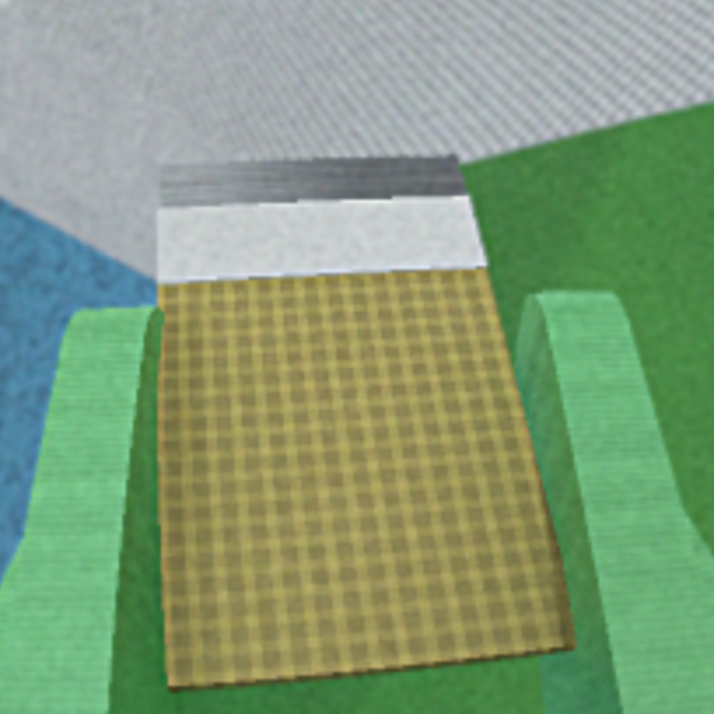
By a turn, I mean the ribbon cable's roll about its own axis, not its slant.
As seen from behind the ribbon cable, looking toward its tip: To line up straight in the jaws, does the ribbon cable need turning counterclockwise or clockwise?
counterclockwise
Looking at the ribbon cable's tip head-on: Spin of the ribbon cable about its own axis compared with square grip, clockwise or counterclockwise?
counterclockwise
